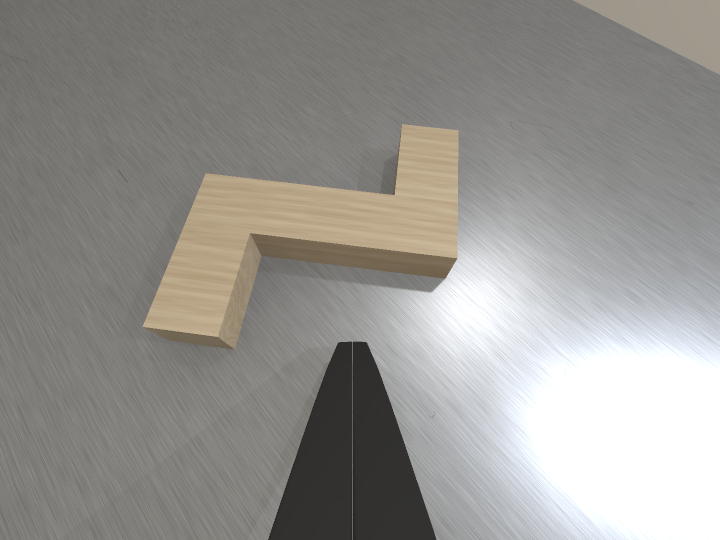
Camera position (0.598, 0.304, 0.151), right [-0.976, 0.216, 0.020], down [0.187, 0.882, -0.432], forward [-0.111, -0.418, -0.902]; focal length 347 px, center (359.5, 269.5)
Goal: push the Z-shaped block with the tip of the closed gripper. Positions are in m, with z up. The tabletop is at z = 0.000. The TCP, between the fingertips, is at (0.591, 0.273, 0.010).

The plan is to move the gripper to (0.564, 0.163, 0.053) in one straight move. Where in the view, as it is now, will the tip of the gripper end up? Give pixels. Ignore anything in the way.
(360, 67)

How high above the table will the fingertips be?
0.053 m

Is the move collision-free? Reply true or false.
true

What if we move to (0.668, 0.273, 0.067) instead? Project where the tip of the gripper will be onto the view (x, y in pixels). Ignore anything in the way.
(29, 363)

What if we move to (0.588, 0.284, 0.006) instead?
(366, 377)

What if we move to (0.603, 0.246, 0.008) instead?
(313, 295)
